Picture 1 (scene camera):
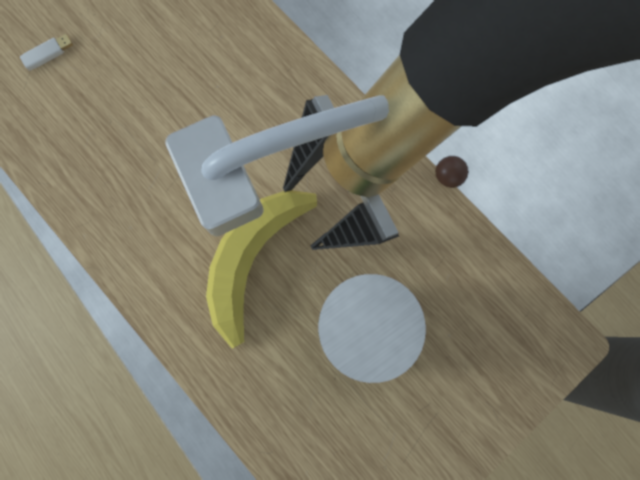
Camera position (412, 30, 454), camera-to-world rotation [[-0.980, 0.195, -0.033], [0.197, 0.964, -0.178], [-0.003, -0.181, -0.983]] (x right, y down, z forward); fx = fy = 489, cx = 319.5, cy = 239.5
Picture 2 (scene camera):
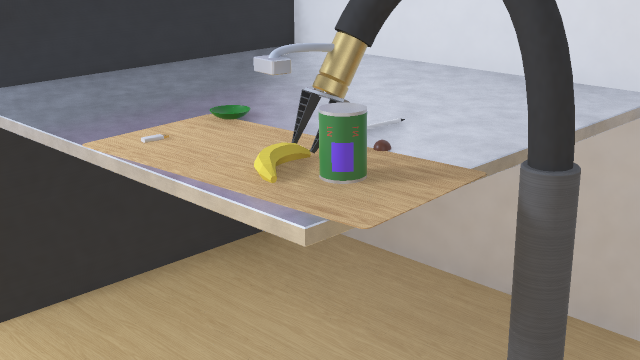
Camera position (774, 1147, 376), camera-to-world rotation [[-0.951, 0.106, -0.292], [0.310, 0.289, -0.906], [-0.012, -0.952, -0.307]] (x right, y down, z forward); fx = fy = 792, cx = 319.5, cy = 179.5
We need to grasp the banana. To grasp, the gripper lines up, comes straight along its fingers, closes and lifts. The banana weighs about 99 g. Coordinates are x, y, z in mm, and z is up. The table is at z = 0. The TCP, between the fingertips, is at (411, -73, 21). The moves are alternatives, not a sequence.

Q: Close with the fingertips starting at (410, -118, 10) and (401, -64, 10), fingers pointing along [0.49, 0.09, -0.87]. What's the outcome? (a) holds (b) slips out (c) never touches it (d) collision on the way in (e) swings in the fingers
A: b

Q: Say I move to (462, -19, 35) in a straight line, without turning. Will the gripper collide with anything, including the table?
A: Yes

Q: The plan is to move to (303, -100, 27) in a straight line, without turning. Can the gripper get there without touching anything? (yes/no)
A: yes

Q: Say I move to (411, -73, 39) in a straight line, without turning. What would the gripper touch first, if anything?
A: Nothing

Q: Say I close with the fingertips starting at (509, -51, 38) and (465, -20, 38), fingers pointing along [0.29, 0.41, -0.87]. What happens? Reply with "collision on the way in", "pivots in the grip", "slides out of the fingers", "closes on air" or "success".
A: closes on air

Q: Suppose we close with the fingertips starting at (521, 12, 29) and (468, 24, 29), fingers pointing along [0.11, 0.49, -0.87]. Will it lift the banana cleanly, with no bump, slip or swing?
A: No

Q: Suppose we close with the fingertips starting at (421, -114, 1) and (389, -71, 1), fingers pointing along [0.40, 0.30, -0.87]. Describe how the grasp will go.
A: A finger hits the table on the way in.

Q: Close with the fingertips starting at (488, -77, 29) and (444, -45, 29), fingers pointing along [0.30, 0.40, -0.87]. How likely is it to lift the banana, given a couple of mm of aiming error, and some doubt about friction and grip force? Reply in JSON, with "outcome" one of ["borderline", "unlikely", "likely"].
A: {"outcome": "borderline"}
